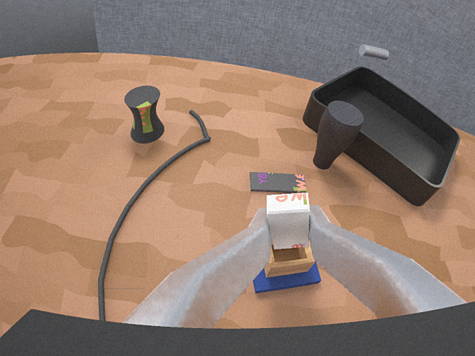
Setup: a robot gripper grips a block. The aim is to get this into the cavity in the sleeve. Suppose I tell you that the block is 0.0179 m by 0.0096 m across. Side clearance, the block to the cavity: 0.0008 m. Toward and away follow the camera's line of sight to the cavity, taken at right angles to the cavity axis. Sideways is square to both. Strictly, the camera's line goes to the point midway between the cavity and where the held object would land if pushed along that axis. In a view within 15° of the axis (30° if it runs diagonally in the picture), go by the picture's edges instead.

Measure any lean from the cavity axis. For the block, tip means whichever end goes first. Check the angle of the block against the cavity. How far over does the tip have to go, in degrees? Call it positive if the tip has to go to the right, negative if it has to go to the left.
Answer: -14°

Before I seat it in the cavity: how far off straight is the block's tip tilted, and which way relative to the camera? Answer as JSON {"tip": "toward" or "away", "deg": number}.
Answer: {"tip": "away", "deg": 7}

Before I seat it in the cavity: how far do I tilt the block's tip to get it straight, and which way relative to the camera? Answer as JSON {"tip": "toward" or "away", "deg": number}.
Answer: {"tip": "toward", "deg": 7}

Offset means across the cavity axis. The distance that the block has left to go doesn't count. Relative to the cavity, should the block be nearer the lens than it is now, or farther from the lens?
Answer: Farther

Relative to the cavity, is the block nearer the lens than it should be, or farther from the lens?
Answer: Nearer

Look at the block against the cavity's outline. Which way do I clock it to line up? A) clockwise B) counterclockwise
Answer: B

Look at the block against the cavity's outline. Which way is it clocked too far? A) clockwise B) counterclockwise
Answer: A

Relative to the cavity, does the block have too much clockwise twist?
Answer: Yes.

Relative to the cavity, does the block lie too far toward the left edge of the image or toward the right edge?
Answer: It lies too far toward the left edge.

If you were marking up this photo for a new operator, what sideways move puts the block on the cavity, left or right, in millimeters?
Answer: Right, 2.2 mm
